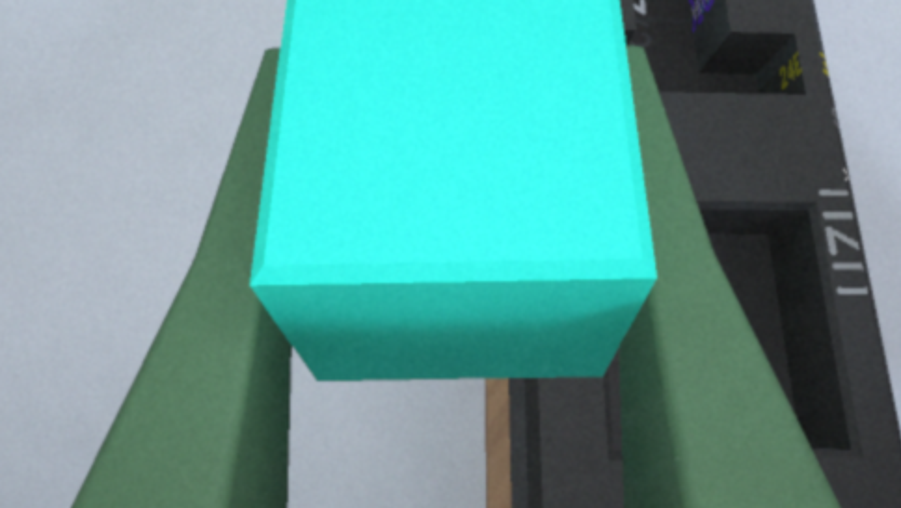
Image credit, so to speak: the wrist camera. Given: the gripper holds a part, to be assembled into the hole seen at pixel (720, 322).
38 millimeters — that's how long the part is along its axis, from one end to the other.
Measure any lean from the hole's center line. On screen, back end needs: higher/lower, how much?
Lower, 8°
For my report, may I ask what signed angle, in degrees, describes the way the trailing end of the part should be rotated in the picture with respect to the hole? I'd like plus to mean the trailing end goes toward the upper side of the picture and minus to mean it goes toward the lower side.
-8°
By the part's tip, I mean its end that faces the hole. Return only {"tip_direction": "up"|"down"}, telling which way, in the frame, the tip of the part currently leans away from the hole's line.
{"tip_direction": "down"}
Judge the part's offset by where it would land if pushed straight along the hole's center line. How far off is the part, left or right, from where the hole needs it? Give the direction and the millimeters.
37.8 mm left
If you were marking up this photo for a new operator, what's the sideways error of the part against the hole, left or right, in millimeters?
Left, 37.8 mm
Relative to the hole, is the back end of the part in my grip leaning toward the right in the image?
No
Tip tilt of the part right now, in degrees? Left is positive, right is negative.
-4°
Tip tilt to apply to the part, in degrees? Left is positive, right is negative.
+4°
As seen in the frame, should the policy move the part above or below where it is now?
Below
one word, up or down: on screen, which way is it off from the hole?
up
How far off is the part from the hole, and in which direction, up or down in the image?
7.0 mm up
